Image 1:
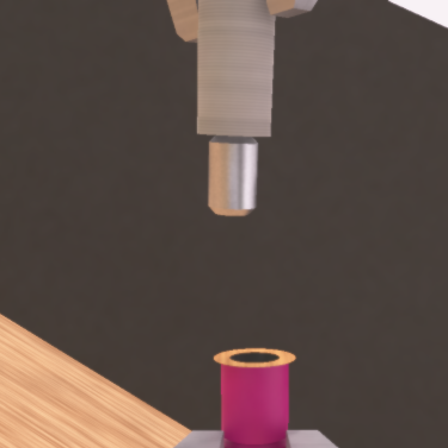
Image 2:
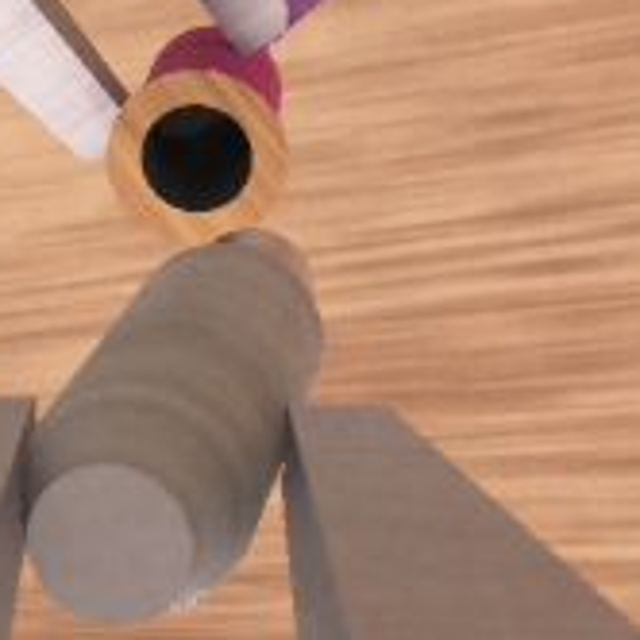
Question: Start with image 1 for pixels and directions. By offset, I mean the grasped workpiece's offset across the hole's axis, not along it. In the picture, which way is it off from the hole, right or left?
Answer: left
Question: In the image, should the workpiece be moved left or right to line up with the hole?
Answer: Right
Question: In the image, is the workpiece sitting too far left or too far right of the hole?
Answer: Left
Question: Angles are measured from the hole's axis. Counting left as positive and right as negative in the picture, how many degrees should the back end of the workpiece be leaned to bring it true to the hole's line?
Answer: 2°
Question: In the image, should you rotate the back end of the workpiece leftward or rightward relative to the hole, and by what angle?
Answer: Leftward, 2°
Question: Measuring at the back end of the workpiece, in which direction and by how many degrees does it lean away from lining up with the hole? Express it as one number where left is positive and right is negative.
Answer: -2°
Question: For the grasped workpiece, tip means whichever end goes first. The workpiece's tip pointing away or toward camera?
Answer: away
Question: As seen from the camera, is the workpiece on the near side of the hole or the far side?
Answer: far
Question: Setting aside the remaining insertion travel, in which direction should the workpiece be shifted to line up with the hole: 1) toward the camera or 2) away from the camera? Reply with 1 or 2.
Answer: 1
